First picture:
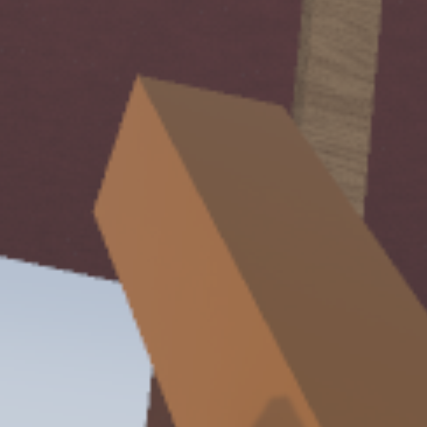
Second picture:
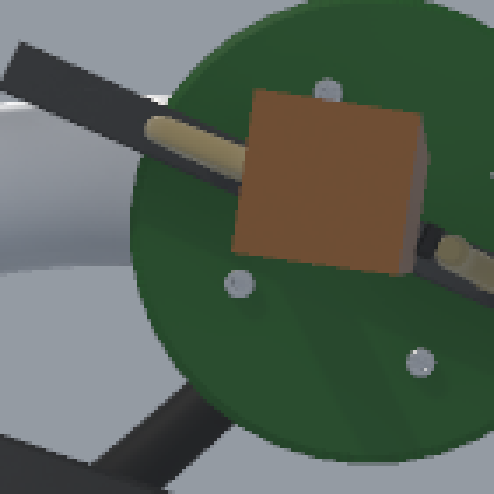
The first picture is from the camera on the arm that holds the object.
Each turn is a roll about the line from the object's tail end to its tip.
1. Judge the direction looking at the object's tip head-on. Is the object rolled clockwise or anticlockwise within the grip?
Anticlockwise
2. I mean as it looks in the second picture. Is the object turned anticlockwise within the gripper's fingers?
Yes
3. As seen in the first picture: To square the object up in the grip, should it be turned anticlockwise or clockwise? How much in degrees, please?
Anticlockwise, 16°
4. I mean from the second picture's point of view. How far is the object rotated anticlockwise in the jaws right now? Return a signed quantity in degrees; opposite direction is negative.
16
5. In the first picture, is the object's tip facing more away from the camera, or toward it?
Away
